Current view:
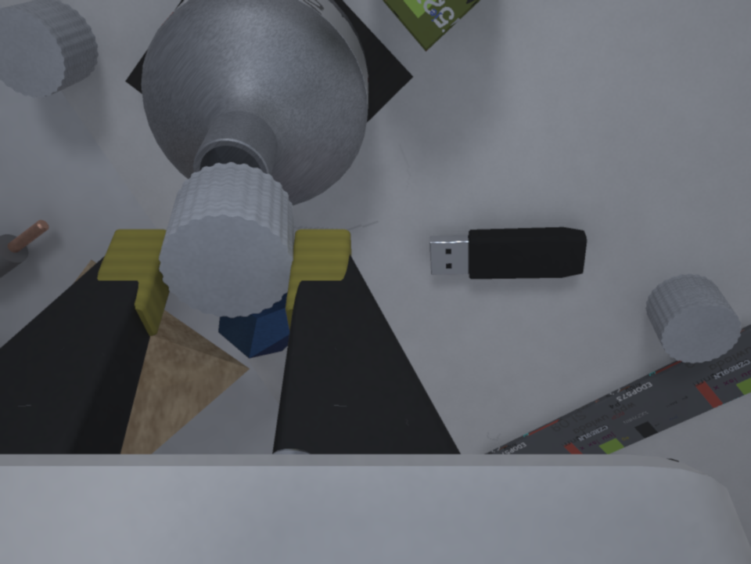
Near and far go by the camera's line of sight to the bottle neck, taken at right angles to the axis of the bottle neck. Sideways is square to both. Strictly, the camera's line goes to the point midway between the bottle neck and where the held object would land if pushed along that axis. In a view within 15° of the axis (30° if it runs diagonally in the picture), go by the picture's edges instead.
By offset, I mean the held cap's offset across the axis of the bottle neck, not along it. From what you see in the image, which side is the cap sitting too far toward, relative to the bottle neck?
The right

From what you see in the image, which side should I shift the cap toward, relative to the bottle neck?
The left

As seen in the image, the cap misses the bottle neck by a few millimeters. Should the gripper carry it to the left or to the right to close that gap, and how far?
To the left, 3 mm

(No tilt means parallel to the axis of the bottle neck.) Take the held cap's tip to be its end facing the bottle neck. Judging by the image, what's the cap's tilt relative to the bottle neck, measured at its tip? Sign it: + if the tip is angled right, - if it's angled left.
-6°

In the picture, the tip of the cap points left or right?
left

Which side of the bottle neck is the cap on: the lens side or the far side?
the far side

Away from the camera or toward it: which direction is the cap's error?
Away from the camera.

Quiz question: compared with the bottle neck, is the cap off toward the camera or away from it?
Away from it
